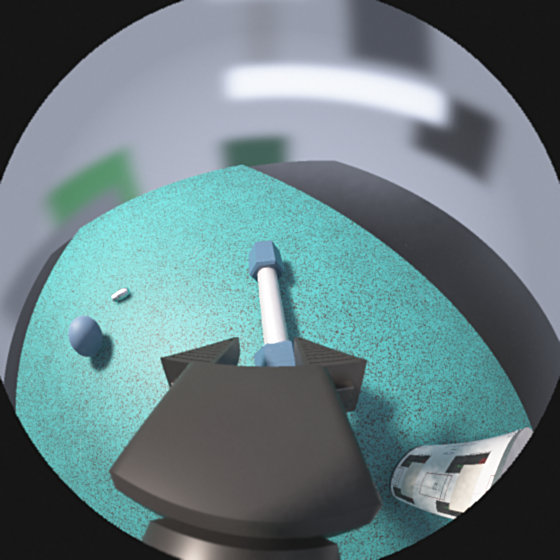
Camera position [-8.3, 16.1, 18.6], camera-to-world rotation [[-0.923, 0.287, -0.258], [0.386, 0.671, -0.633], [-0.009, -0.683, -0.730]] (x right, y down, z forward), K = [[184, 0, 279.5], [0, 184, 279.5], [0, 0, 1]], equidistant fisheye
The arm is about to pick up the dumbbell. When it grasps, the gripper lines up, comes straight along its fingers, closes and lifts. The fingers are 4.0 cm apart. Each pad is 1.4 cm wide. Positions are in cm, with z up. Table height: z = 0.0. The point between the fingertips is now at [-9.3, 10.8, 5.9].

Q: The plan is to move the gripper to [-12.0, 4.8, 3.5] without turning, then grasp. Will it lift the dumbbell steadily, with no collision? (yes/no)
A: no
